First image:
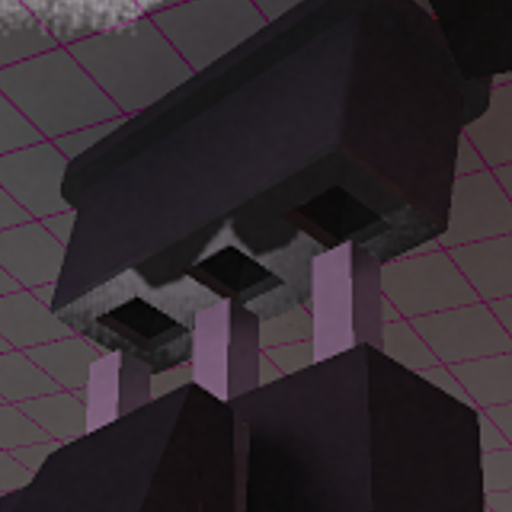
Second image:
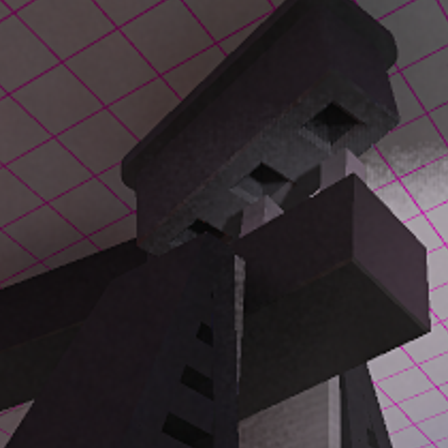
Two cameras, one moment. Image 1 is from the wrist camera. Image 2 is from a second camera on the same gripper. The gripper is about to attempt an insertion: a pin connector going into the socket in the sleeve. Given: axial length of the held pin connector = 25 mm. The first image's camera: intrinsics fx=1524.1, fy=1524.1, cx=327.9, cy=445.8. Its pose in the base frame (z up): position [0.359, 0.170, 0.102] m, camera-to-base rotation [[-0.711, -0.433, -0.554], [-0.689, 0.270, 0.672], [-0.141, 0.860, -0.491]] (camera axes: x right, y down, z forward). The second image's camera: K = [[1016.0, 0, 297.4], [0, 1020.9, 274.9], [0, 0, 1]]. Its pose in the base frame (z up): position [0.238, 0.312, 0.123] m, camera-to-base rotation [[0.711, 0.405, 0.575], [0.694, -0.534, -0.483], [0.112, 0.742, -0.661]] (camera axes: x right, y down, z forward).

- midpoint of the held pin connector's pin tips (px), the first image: (227, 315)
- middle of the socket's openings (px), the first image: (233, 276)
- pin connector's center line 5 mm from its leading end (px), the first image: (226, 370)
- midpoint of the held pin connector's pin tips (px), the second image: (264, 210)
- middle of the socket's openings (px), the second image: (263, 187)
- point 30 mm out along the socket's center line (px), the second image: (288, 385)
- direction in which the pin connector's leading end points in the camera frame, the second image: [0.05, -0.71, 0.70]
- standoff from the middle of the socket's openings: 3.9 mm
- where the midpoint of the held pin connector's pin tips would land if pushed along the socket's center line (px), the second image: (261, 188)
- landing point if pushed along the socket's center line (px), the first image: (235, 275)

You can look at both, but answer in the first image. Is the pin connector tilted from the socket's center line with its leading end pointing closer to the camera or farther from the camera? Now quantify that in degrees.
closer, 2°

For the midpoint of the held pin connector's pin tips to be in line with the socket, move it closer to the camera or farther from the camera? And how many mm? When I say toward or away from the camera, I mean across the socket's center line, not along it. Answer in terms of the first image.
farther, 0.2 mm

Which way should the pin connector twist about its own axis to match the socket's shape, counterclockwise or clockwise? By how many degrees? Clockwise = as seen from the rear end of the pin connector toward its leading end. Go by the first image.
counterclockwise, 7°

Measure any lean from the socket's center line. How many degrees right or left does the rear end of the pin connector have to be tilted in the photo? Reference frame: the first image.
10° left.

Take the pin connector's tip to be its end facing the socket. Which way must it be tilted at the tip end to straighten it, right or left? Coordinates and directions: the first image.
right
